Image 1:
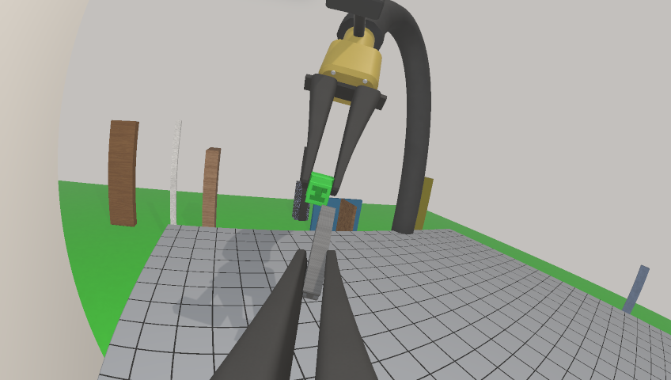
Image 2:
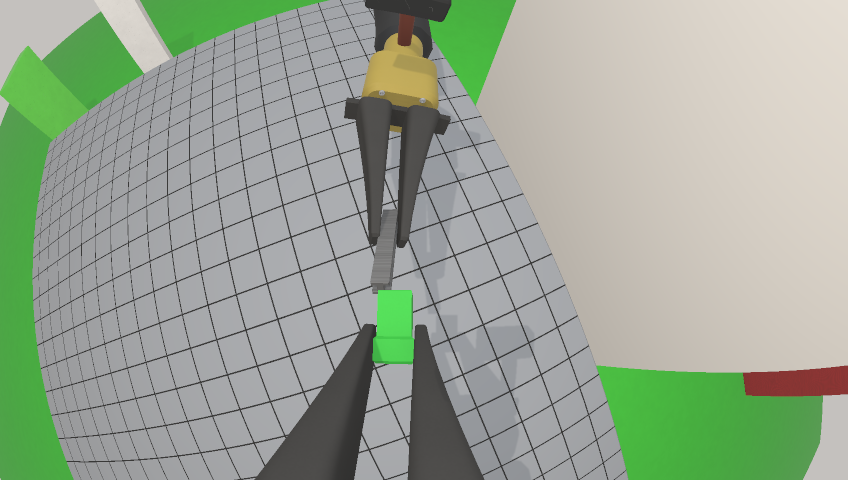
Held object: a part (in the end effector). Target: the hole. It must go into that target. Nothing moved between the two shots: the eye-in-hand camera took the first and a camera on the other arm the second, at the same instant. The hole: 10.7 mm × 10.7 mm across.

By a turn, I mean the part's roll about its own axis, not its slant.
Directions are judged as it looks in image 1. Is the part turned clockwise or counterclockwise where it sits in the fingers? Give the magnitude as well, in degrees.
15° clockwise

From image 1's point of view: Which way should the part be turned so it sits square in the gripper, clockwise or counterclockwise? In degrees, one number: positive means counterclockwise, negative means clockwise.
+15

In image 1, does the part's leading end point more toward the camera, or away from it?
away

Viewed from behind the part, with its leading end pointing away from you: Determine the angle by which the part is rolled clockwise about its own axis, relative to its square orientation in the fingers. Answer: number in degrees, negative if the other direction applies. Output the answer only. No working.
+15
